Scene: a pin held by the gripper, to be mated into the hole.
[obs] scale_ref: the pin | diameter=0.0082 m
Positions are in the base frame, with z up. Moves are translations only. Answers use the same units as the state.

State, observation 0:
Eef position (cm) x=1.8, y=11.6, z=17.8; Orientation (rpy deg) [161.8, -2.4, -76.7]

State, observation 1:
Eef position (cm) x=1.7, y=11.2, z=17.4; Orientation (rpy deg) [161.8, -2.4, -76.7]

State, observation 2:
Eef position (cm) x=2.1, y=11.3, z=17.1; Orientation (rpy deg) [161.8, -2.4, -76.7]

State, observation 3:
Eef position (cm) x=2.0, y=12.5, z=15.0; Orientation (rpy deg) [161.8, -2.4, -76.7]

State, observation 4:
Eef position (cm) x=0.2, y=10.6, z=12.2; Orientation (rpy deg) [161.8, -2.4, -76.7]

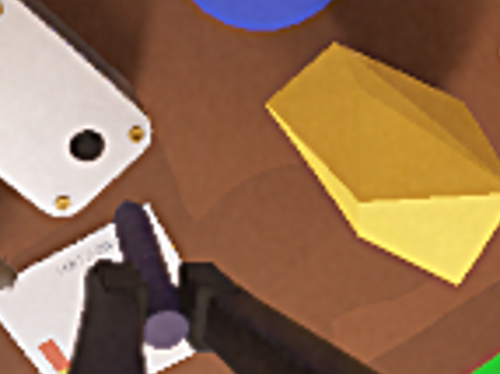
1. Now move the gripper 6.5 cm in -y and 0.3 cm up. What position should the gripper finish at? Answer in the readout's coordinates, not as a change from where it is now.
x=0.2, y=4.1, z=12.5
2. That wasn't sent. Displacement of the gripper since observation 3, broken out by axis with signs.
x=-1.8, y=-1.9, z=-2.8
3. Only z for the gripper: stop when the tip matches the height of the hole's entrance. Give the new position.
x=0.2, y=10.6, z=8.5
